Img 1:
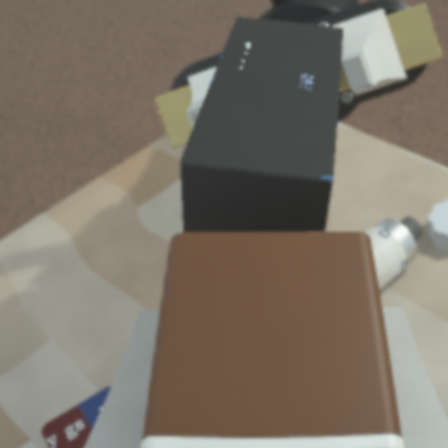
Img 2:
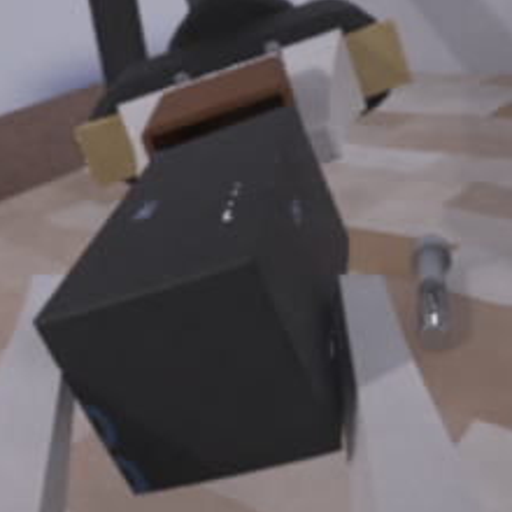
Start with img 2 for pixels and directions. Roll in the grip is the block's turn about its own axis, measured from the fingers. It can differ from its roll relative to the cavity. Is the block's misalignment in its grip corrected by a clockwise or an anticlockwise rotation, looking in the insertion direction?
Clockwise
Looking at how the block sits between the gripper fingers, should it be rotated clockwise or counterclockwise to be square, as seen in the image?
Clockwise
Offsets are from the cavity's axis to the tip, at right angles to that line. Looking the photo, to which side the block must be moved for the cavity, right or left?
Left
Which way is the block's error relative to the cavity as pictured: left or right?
Right
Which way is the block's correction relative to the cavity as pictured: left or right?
Left
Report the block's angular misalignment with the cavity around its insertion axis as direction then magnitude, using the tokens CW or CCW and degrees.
CCW 3
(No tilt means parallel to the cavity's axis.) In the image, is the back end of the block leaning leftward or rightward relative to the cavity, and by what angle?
Leftward, 7°
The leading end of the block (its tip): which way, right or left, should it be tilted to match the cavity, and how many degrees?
Left, 7°
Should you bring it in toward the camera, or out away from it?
Out away from it
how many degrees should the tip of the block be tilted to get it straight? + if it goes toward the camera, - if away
-3°
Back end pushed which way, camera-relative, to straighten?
Toward the camera.
